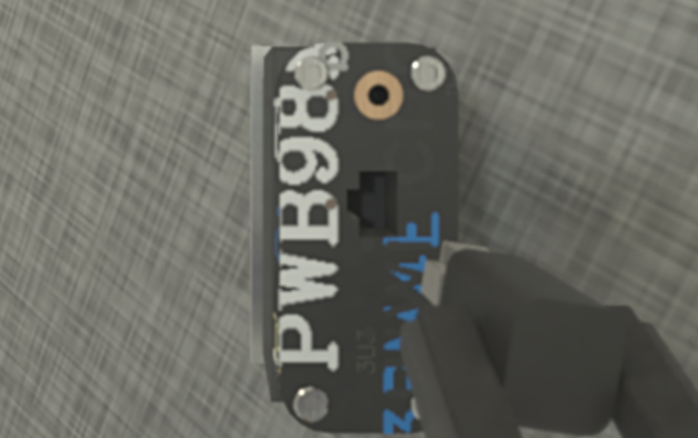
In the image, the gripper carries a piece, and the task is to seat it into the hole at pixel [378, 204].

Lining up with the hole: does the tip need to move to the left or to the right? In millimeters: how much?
9.2 mm left
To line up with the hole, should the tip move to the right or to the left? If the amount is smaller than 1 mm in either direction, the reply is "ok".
Left
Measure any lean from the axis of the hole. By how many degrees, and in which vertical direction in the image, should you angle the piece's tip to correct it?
2.2° down
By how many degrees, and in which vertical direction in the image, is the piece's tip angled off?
2.2° up
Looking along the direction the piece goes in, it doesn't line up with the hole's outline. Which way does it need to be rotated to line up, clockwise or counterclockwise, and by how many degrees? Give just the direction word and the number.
counterclockwise 8.8
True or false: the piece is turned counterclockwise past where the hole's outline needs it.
False
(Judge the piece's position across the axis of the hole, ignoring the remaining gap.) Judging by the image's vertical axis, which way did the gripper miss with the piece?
Down
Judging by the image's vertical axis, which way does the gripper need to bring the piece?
Up
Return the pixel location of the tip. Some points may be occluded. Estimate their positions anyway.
(457, 280)
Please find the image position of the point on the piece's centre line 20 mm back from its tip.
(494, 310)
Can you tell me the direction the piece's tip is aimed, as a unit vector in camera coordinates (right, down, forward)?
[-0.01, -0.02, 1.00]
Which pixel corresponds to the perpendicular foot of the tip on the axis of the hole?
(398, 216)
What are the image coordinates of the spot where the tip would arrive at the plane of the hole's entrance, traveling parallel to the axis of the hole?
(431, 261)
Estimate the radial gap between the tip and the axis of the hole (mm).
13.7
